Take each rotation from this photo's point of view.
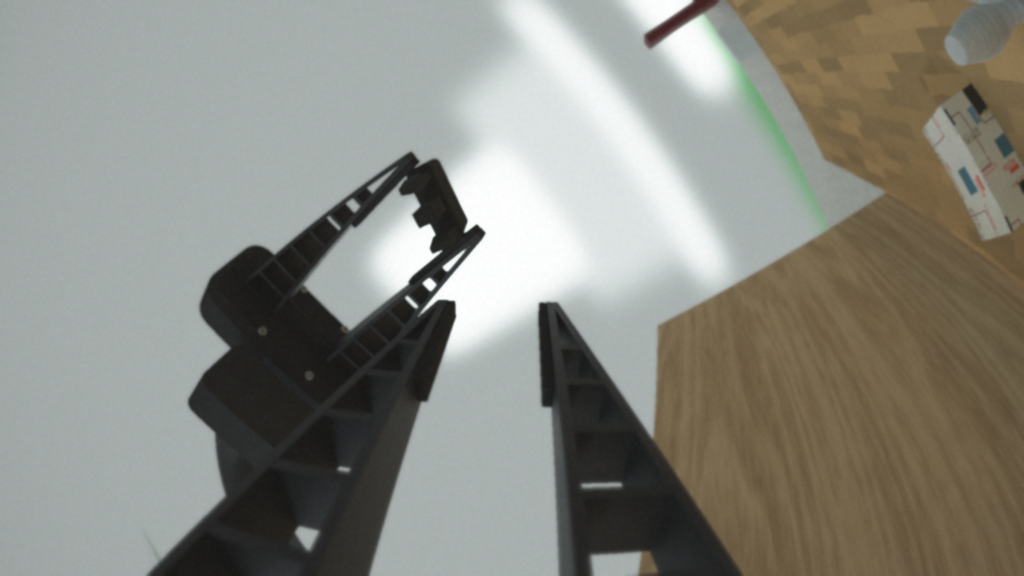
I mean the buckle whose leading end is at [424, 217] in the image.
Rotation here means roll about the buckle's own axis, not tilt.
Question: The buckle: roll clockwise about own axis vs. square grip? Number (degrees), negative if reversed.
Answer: 17
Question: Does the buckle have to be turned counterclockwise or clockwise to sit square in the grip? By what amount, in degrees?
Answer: Counterclockwise, 17 degrees
